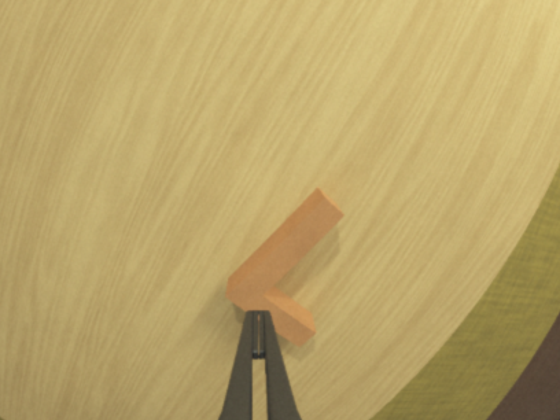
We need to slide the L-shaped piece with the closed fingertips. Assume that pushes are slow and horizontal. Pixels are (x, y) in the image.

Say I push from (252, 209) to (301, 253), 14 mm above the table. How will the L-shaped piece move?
It slides, and turns clockwise by about 20° (seen from above).
